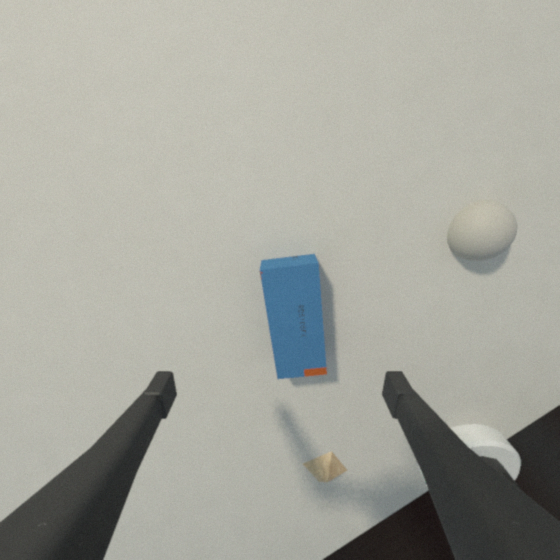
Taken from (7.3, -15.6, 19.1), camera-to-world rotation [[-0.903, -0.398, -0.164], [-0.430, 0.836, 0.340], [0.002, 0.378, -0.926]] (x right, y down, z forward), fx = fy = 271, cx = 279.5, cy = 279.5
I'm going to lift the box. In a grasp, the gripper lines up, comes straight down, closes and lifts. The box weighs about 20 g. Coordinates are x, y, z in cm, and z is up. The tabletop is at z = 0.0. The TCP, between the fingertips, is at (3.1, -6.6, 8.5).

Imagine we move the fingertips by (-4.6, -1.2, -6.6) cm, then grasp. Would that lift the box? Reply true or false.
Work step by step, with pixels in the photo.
Open fingertips: (272, 327) and (413, 327)
Their height above the table: 1.8 cm
Way in: a finger hits the box at (271, 321).
Answer: false

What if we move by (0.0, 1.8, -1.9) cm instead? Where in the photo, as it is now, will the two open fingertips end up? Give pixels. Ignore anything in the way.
(179, 380) and (355, 380)

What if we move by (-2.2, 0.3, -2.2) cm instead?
(223, 371) and (398, 371)

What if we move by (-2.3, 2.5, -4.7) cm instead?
(220, 370) and (367, 370)

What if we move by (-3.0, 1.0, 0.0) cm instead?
(224, 416) and (420, 415)

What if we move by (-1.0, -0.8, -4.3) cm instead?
(218, 330) and (379, 330)

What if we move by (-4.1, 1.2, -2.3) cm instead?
(246, 391) and (414, 391)

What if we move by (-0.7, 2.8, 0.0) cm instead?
(172, 424) and (365, 424)
